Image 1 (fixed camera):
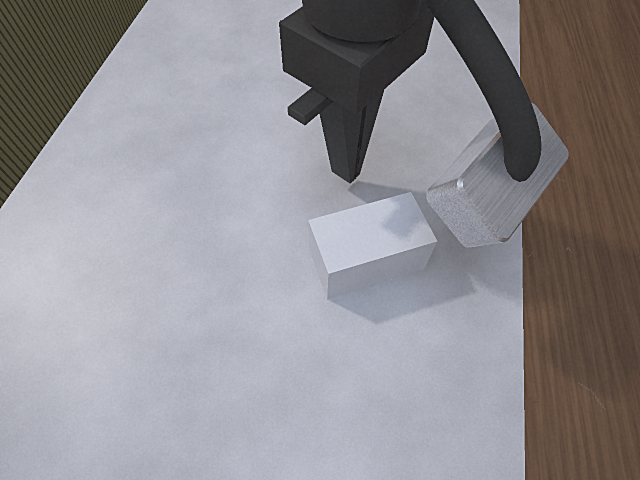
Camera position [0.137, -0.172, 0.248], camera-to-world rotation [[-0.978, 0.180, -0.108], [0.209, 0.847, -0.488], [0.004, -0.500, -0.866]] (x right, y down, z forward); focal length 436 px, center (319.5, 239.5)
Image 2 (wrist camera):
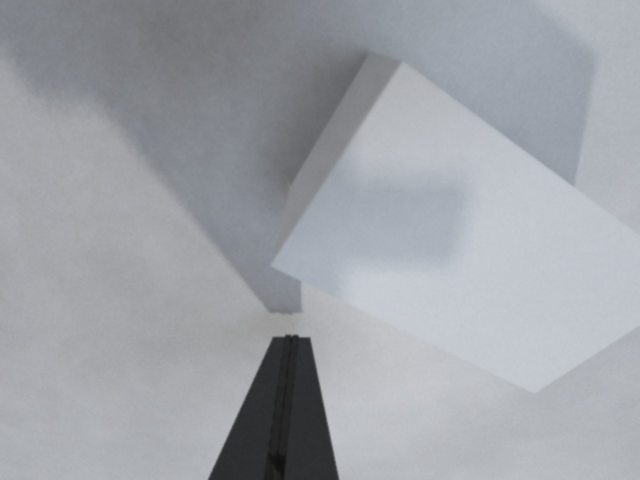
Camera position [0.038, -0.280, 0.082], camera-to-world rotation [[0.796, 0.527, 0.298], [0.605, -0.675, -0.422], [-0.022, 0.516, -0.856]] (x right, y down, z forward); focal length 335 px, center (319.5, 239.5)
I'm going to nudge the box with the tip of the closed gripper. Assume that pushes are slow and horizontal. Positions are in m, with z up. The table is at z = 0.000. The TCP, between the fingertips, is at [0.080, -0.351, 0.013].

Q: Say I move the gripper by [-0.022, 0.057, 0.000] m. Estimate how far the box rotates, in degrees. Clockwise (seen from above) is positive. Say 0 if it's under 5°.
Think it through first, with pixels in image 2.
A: The push goes from [293, 352] to [359, 167].
In image 2, it goes mostly up.
The center of mass is at [453, 224]. Projected to the push's height, it's at [445, 213].
The push's line passes left of the center of mass.
Pushing up, left of the center of mass, turns it clockwise.
Answer: 39

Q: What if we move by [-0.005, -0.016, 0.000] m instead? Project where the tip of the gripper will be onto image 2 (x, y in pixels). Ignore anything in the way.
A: [251, 372]

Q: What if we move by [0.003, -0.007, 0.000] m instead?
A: [289, 368]

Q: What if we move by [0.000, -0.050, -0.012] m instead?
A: [224, 394]

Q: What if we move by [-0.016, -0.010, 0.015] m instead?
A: [215, 390]
